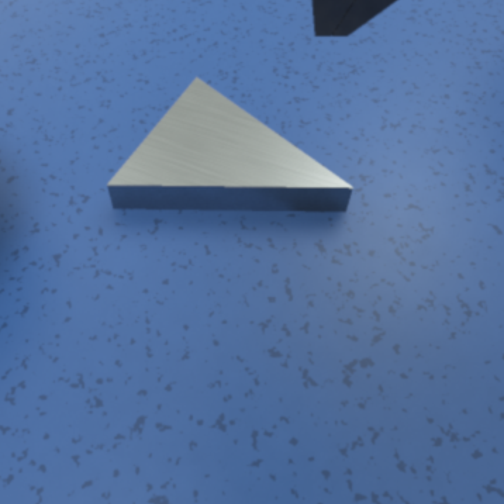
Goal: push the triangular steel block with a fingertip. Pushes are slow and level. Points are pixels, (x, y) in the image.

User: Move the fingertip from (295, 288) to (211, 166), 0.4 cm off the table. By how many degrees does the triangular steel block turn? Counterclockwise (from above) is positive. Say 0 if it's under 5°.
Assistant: 0
